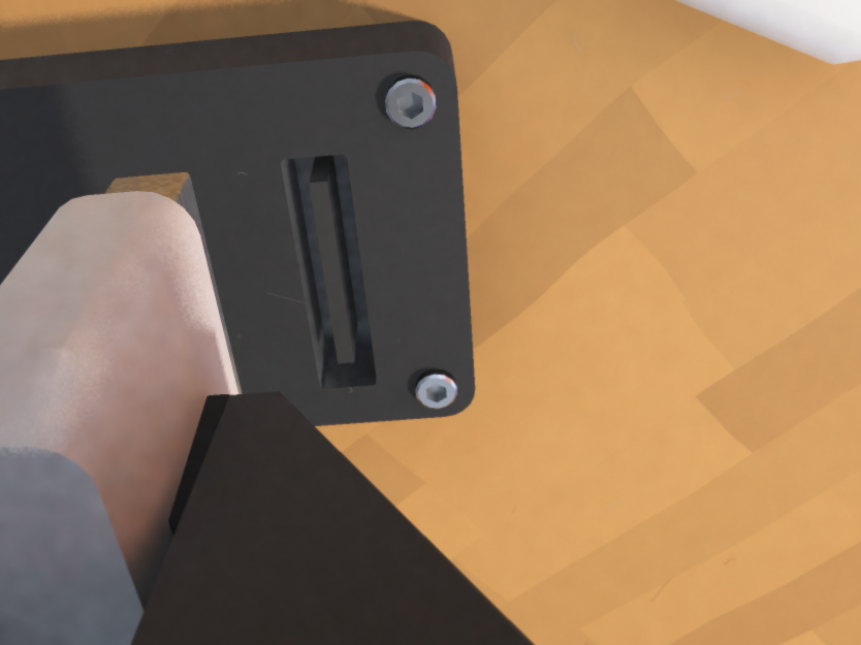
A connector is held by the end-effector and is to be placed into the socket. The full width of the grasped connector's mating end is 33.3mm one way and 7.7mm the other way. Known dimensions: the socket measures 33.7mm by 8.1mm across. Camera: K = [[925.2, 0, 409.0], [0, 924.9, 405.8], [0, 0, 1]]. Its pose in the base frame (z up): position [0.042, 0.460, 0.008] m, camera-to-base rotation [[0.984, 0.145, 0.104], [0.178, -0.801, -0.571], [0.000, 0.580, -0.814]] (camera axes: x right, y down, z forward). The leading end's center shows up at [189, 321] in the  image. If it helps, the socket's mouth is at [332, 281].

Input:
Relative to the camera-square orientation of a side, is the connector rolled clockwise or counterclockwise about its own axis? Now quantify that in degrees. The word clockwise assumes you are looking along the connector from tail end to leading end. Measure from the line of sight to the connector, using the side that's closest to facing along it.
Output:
counterclockwise, 30 degrees
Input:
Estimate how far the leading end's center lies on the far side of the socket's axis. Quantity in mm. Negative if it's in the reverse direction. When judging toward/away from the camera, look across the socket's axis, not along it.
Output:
-2
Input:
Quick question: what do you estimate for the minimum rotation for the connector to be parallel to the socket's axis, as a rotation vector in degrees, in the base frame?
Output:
[0, 0, 0]
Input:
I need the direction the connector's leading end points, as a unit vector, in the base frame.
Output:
[0.00, 0.00, -1.00]
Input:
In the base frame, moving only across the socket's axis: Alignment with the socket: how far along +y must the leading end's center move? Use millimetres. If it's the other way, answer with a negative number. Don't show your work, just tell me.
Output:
-4
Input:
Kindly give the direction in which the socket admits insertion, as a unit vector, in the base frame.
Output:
[0.00, 0.00, -1.00]
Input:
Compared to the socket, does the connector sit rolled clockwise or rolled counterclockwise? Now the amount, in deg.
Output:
0 degrees
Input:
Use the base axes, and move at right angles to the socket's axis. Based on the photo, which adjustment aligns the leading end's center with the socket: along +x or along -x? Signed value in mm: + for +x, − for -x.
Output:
15
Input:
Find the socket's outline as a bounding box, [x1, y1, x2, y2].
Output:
[279, 153, 377, 389]
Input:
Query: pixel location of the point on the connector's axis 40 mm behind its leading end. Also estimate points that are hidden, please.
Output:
[83, 598]
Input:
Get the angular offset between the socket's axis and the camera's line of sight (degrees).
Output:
28 degrees
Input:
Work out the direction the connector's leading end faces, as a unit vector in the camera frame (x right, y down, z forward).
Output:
[0.00, -0.58, 0.82]
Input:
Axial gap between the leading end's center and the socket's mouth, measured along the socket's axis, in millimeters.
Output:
21 mm
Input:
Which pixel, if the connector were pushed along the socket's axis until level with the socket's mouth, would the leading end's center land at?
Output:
[222, 236]
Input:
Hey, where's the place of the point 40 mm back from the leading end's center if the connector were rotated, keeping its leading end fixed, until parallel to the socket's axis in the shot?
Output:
[83, 598]
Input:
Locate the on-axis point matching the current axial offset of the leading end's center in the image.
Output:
[319, 370]
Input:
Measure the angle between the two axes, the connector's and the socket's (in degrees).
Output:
0 degrees
